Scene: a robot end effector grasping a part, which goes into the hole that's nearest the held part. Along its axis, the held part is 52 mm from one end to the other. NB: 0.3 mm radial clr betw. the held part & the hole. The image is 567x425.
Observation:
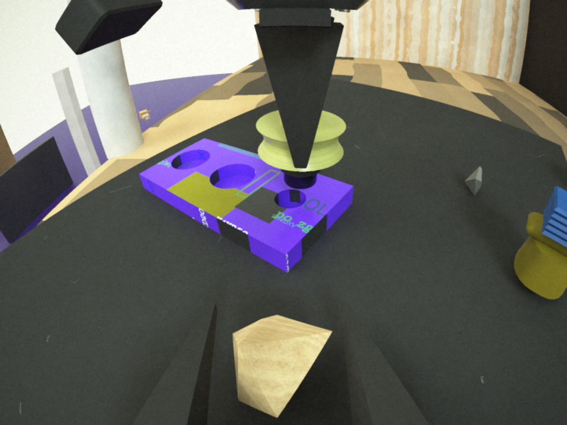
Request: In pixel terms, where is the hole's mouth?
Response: x=290, y=198

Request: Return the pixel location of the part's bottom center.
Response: x=300, y=180

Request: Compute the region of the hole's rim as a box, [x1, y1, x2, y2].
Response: [274, 189, 306, 208]

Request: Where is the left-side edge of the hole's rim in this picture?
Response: x=274, y=199

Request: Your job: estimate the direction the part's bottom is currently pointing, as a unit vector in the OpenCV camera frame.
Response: [0.02, 0.76, 0.65]

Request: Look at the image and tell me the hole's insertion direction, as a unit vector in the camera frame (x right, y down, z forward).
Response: [0.06, 0.78, 0.63]

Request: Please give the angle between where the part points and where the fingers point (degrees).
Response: 0 degrees

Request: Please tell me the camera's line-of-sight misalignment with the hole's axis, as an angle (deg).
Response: 54 degrees

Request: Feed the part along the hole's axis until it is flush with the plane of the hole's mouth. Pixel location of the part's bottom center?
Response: x=300, y=199

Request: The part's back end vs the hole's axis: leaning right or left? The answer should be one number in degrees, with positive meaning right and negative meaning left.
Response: 2

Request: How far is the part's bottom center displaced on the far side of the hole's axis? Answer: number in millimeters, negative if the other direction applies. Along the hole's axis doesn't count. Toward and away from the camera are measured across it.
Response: -1

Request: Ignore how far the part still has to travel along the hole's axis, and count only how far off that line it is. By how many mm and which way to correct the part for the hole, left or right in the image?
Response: 7 mm left

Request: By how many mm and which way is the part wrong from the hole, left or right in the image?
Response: 7 mm right
